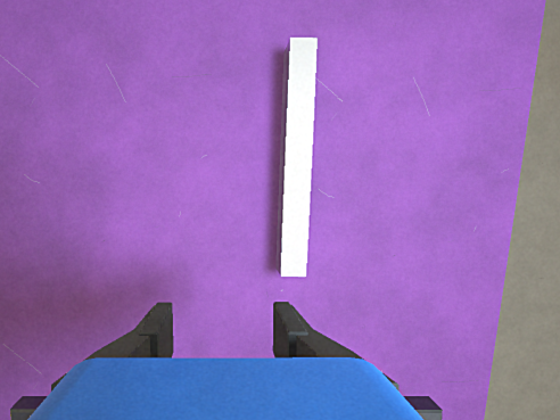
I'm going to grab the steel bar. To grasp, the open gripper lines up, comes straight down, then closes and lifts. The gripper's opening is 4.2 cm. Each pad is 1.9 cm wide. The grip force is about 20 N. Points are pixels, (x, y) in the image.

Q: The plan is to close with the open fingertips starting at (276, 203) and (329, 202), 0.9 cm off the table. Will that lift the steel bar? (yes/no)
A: yes
